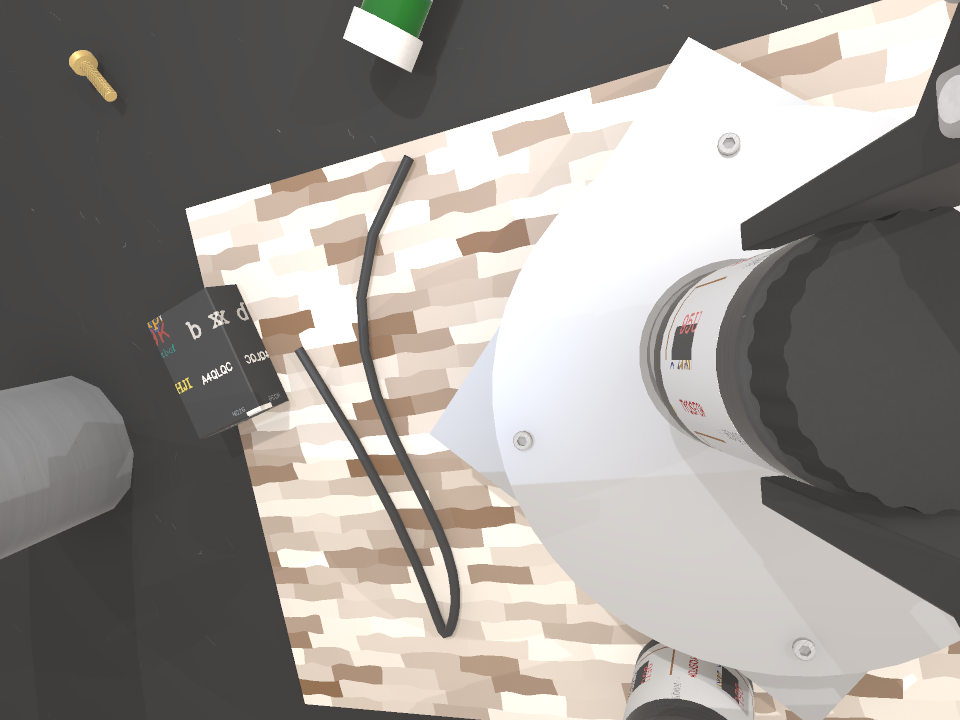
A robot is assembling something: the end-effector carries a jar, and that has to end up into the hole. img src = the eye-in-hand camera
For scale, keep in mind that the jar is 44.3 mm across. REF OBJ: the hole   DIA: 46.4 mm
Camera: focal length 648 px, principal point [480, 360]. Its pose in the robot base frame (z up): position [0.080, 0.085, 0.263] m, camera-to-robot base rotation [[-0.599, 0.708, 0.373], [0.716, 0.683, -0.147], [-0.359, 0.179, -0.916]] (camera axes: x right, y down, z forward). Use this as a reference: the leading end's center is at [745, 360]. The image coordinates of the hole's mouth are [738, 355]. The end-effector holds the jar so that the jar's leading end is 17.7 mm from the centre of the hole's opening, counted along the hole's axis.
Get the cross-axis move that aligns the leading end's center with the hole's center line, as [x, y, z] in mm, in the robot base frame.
[0.0, -0.1, 0.0]
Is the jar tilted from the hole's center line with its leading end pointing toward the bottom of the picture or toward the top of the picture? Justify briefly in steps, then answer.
Leading end at [745, 360]
50 mm back along its center line: [874, 360]
If it were straight, that would be at [777, 380]
The difference has a component of 21.4 px toward the top of the picture
At about 6.23 px/mm, that's 21.4 / 6.23 = 3.4 mm
Its tail end leans asin(3.4 / 50) = 4° that way, so its leading end points toward the bottom of the picture
Answer: Down
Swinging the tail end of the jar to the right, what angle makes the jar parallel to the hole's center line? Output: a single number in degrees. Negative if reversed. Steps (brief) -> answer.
Leading end at [745, 360]
50 mm back along its center line: [874, 360]
If it were straight, that would be at [777, 380]
The difference has a component of 99.6 px to the right
At about 6.94 px/mm, that's 99.6 / 6.94 = 14.4 mm
Its tail end leans asin(14.4 / 50) = 17° that way, so its leading end points to the left
Answer: -17
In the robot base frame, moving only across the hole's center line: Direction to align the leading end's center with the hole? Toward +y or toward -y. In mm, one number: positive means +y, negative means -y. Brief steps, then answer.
Move to the right ≈ 0.0 mm, along [-0.67, 0.74, -0.08]
Move toward the bottom of the picture ≈ 0.0 mm, along [0.73, 0.67, 0.12]
y: 0.0 × 0.74 + 0.0 × 0.67 = 0.0 mm
Answer: 0.0
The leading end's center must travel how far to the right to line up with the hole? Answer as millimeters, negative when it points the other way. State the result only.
0.0
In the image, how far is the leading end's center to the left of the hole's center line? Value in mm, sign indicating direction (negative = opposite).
0.0
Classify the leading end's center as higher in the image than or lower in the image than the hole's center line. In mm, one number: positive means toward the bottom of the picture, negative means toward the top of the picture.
0.0
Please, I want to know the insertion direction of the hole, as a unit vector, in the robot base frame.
[0.14, 0.02, -0.99]
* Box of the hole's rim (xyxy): [646, 266, 836, 443]
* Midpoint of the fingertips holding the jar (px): [802, 359]
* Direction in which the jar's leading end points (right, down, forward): [0.00, 0.00, 1.00]
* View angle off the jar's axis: 22°
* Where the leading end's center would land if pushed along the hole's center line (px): [738, 355]
